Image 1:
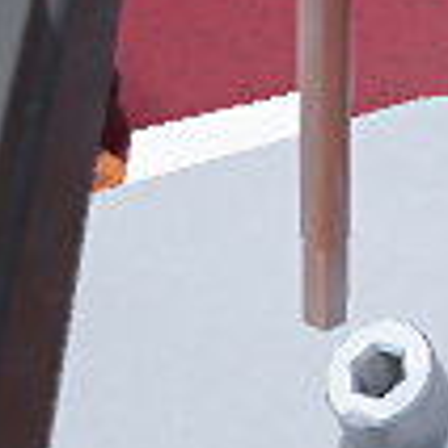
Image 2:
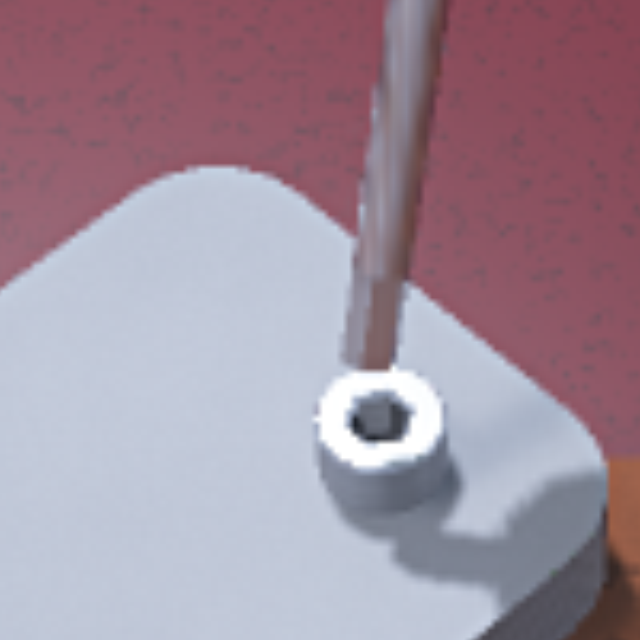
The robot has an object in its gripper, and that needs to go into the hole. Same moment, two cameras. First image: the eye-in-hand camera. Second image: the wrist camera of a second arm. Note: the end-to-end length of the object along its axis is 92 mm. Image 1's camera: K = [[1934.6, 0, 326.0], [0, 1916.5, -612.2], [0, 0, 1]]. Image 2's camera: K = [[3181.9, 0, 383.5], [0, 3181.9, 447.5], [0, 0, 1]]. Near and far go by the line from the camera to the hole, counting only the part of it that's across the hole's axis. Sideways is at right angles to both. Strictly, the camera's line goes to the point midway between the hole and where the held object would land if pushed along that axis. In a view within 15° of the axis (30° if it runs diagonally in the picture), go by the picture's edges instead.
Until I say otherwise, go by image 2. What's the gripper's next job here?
Tilt the object's top 10° to the left and 19° toward the viewer, pivoting on its tip. Shift the object 0.6 mm to the right and 1.9 mm away from the viewer. Then guide it straight in.
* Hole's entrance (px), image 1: (378, 370)
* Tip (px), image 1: (325, 315)
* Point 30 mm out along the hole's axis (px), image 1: (271, 169)
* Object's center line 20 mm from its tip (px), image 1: (325, 145)
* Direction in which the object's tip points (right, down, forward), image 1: [0.00, 0.95, 0.31]
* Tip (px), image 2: (368, 361)
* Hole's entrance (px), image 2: (379, 417)
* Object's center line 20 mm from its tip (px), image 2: (396, 158)
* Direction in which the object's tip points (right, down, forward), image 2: [-0.12, 0.81, 0.57]
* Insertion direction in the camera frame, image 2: [0.04, 0.58, 0.82]
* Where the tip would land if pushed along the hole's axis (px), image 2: (373, 435)
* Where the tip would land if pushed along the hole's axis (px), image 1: (362, 383)
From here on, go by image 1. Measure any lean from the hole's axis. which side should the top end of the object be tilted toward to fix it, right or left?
left
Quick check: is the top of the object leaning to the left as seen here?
No.
